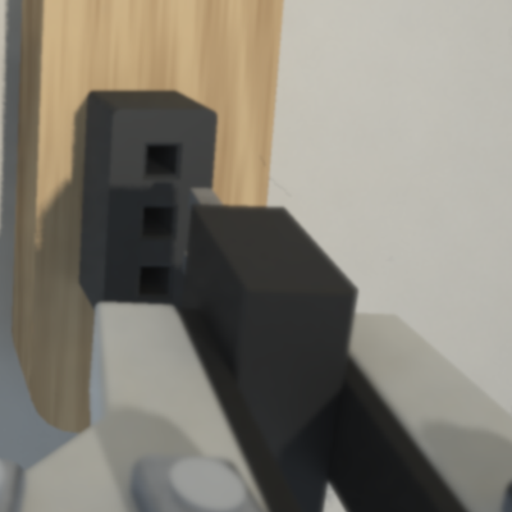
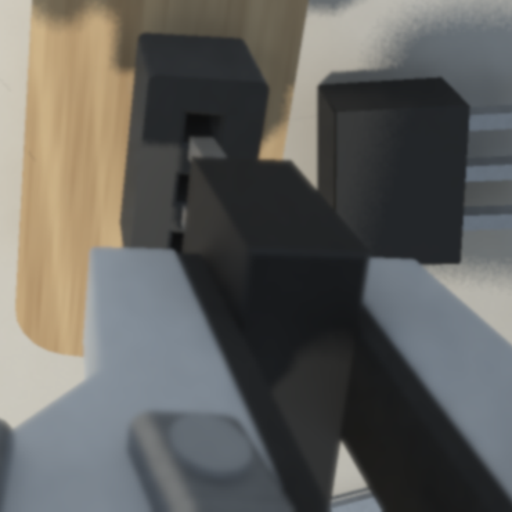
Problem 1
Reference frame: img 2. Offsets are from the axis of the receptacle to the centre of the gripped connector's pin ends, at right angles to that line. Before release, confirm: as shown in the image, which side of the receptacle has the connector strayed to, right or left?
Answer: Left
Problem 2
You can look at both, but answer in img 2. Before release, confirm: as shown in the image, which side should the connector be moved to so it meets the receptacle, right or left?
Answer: Right
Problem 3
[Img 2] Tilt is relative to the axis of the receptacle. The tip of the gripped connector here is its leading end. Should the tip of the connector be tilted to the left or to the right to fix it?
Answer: The tip should be tilted to the right.
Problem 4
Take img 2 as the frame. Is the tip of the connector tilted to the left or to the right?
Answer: The tip is tilted to the left.
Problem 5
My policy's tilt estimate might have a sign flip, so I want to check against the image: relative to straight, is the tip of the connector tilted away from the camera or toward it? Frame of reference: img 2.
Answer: The tip is tilted away from the camera.
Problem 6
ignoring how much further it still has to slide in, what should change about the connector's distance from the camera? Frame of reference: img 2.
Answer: make it farther
